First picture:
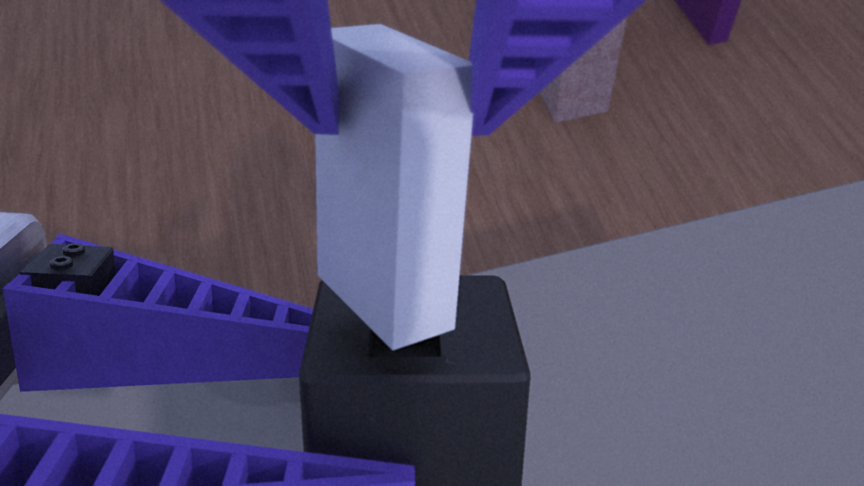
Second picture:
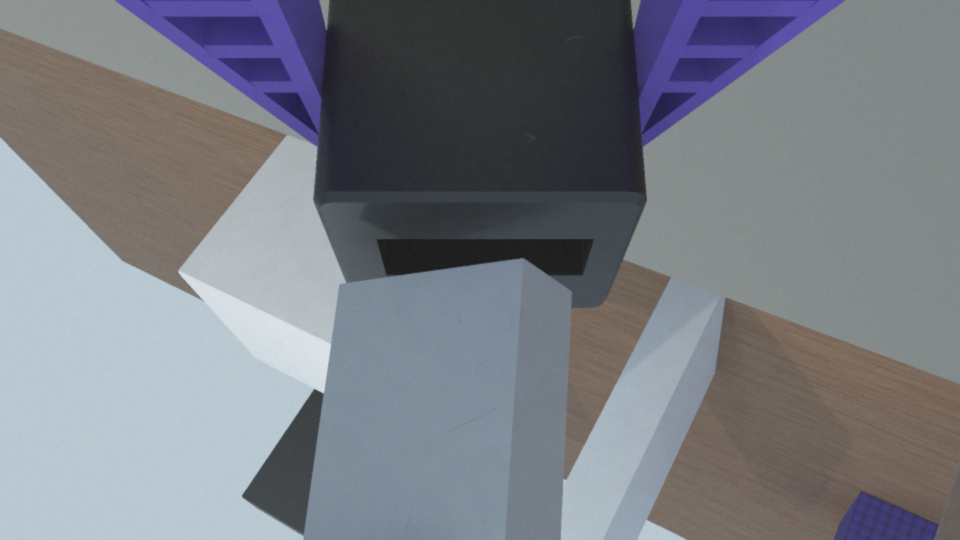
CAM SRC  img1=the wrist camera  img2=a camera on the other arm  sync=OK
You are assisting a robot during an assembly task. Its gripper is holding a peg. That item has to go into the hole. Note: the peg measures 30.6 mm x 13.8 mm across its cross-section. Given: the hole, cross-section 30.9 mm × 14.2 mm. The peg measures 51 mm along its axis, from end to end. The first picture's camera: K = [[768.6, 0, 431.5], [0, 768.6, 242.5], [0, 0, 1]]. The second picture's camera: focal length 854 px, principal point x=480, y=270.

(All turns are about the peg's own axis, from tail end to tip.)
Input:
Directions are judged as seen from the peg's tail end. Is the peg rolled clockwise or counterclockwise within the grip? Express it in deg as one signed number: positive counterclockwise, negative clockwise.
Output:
+32
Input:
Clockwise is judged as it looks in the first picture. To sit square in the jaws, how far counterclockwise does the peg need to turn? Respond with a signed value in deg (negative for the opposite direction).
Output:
-32
